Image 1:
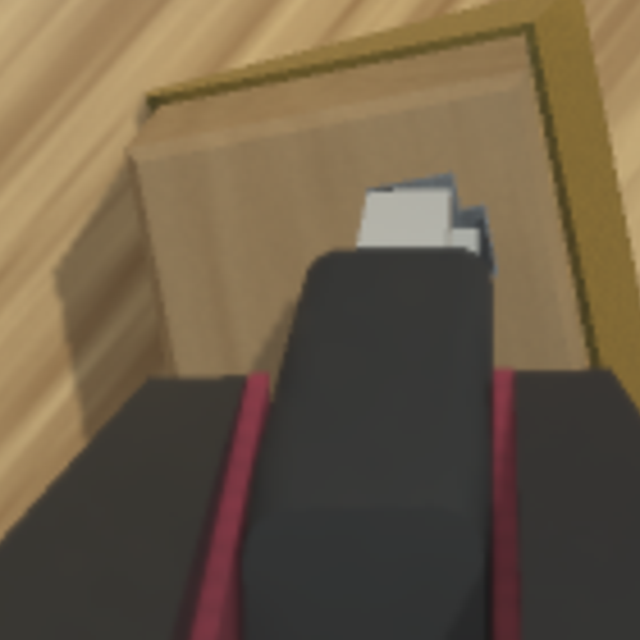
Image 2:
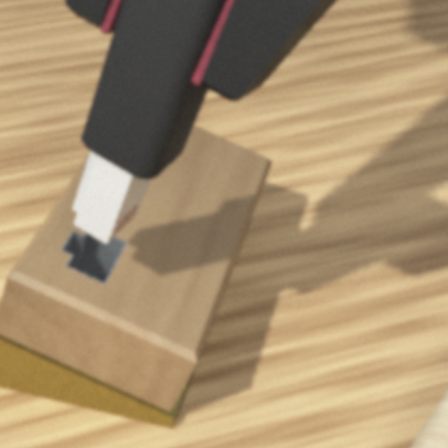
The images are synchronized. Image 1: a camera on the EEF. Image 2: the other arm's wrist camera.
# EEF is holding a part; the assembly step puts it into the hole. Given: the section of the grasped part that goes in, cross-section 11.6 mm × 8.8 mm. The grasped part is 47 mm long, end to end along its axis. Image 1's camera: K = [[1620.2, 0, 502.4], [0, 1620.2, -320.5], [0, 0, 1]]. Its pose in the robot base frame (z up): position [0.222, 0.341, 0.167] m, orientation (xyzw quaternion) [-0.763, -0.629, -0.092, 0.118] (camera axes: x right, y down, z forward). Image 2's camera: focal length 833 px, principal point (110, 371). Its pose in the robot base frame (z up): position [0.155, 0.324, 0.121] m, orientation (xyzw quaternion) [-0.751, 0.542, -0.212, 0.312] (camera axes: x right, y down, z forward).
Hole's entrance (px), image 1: (423, 252)
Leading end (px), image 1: (410, 259)
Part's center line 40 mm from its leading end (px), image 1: (375, 550)
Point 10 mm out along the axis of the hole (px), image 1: (416, 295)
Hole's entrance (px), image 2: (97, 254)
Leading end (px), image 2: (105, 220)
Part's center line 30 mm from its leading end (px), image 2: (163, 61)
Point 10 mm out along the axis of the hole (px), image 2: (111, 213)
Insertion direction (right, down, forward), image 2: [-0.26, 0.60, 0.75]
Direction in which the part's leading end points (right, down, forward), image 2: [-0.28, 0.64, 0.71]
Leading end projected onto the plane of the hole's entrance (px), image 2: (90, 264)
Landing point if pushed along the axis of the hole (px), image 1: (417, 216)

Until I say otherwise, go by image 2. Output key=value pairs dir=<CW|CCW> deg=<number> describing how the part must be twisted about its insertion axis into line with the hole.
dir=CCW deg=10

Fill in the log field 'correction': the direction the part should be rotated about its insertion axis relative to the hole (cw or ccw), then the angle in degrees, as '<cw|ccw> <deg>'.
ccw 10

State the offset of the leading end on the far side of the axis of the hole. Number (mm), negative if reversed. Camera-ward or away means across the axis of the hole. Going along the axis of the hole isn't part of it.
-3.2

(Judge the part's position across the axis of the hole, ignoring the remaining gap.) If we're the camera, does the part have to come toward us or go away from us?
away from us

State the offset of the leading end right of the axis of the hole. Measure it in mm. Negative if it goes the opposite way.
-0.5

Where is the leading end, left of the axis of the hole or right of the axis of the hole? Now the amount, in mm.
Left, 0.5 mm

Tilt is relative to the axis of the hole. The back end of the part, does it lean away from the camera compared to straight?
Yes

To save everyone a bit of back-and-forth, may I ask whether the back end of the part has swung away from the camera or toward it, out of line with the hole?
Away

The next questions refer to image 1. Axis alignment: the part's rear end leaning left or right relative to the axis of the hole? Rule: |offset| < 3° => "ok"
ok

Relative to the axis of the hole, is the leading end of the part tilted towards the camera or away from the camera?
Towards

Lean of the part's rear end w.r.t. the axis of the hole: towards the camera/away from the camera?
Away
